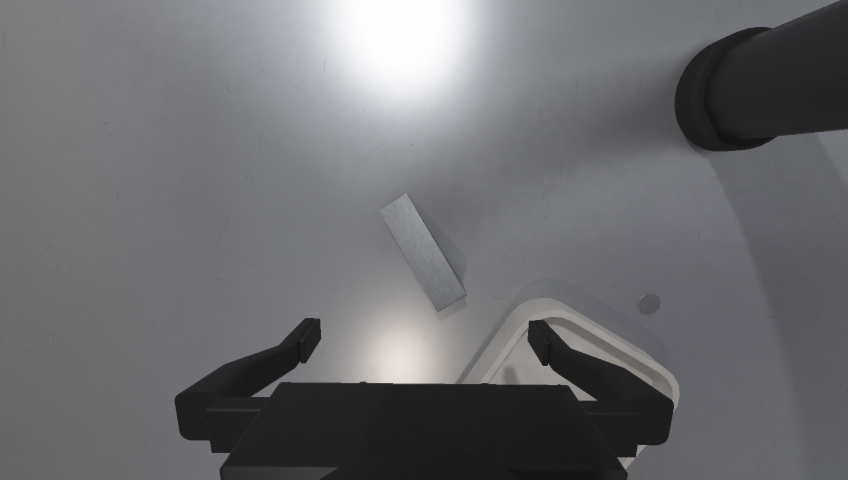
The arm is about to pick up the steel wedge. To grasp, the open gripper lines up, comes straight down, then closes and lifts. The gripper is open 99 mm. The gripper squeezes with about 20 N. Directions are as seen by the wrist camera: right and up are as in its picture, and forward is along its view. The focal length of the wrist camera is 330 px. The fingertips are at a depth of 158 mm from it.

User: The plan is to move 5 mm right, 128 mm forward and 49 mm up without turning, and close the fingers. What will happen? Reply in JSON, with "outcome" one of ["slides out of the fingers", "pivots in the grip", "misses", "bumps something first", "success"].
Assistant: {"outcome": "slides out of the fingers"}

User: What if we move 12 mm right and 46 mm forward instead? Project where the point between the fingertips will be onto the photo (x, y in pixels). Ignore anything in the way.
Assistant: [443, 309]

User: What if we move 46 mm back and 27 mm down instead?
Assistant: [424, 445]

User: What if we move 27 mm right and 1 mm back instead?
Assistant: [480, 329]

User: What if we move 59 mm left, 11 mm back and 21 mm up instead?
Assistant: [293, 288]

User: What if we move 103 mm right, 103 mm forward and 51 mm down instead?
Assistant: [555, 358]

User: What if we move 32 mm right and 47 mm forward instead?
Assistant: [475, 308]

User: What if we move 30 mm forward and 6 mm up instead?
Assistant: [424, 305]

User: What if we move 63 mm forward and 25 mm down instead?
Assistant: [424, 341]
